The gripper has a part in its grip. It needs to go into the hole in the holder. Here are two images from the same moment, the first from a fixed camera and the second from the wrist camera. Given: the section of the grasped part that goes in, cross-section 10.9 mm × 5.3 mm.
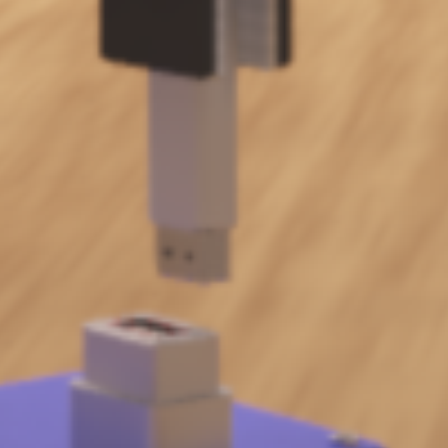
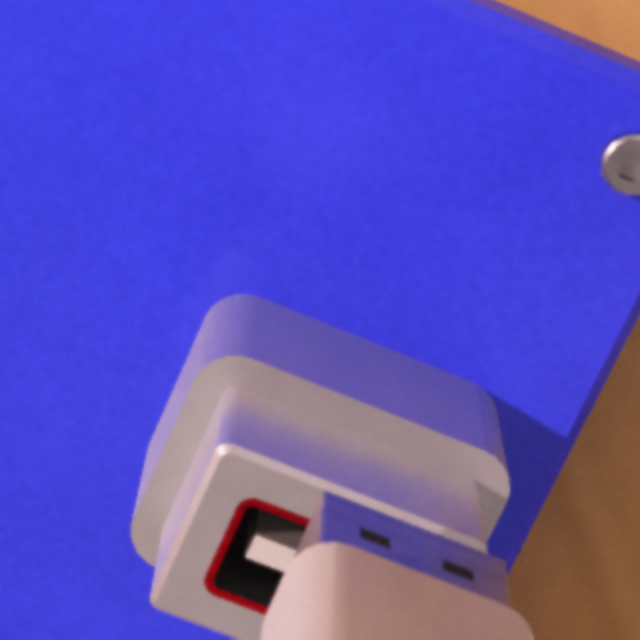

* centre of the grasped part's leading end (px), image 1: (193, 277)
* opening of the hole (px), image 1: (150, 327)
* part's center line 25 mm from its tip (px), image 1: (191, 102)
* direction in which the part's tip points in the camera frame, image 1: [0.02, 0.98, 0.17]
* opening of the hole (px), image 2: (318, 578)
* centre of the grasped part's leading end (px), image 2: (396, 564)
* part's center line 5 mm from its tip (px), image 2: (397, 609)
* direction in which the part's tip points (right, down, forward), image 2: [0.02, -0.24, 0.97]
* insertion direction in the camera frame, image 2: [0.00, -0.27, 0.96]
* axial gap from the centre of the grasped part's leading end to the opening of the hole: 6.7 mm
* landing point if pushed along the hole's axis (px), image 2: (393, 506)
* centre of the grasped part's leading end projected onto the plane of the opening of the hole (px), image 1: (193, 324)
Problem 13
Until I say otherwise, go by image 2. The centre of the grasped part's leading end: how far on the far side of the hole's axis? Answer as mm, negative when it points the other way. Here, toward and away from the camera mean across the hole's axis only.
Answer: -4.6
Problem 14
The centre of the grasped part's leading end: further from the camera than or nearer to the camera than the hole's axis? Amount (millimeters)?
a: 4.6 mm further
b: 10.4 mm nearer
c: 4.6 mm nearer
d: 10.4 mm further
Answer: c
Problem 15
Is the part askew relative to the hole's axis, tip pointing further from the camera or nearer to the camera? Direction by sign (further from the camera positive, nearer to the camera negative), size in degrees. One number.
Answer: 2
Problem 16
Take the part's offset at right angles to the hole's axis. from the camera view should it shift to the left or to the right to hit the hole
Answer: to the left
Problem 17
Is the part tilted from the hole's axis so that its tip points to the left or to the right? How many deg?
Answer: right, 1 degree
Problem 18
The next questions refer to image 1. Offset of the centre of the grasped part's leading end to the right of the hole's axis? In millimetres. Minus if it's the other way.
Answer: 6.2
